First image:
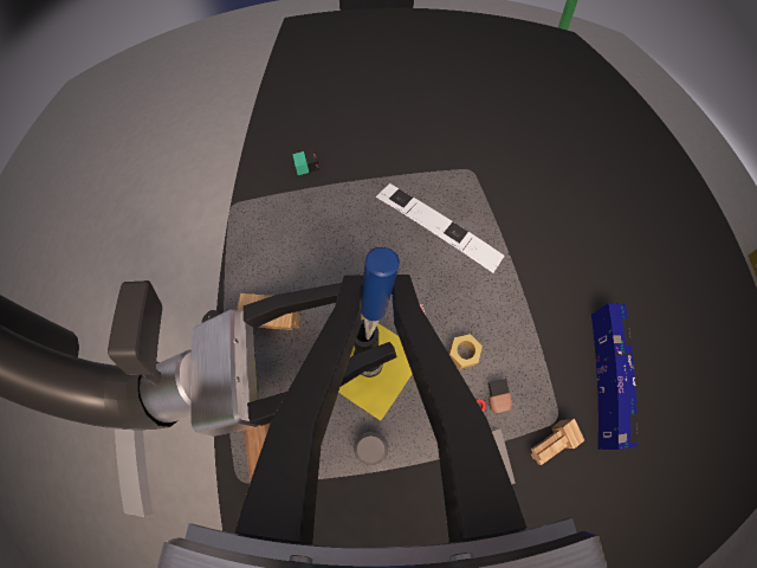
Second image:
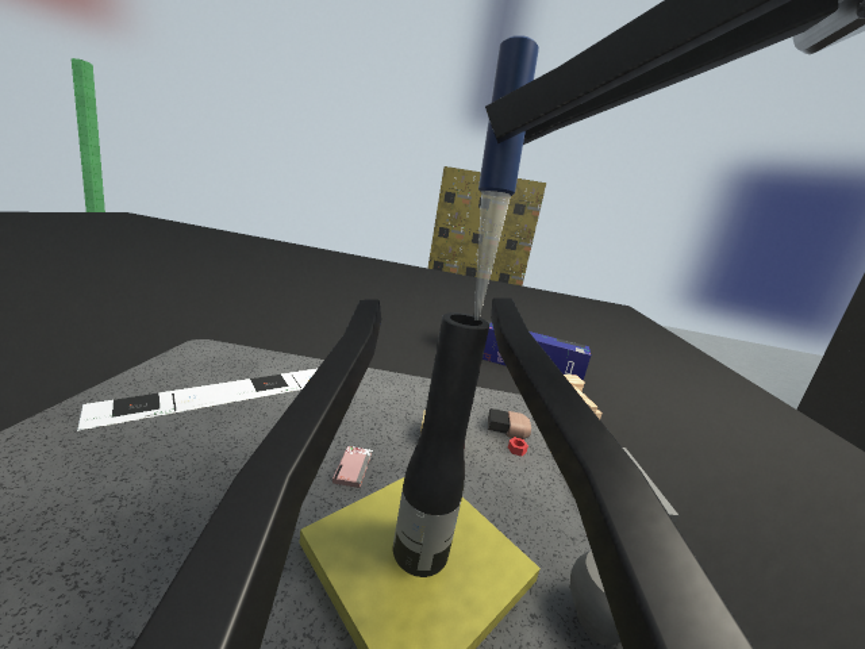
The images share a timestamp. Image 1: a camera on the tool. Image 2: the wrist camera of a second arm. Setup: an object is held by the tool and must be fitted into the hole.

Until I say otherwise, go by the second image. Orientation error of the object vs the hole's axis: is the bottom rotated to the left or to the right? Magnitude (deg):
right, 3°
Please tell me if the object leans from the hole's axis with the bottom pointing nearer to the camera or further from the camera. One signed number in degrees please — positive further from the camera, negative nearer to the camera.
-5
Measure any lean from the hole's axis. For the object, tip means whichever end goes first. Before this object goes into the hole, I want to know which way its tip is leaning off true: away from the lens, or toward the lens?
Toward the lens
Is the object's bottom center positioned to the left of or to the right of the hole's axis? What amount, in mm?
right, 4.1 mm
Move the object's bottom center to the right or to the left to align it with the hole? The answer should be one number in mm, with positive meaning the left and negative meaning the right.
4.1
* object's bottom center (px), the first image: x=368, y=338
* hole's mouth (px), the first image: x=364, y=332
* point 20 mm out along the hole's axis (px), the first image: x=363, y=324
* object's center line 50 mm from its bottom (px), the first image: x=373, y=310
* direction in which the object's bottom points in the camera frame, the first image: [-0.09, 0.46, 0.88]
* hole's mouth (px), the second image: x=466, y=319
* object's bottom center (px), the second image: x=476, y=319
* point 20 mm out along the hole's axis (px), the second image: x=475, y=271
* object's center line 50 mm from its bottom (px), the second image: x=496, y=194
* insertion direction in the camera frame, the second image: [-0.16, 0.95, 0.27]
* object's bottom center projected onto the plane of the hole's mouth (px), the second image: x=476, y=320
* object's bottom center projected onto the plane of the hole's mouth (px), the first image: x=368, y=338
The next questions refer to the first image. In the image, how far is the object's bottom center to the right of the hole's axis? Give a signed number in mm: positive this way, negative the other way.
1.8
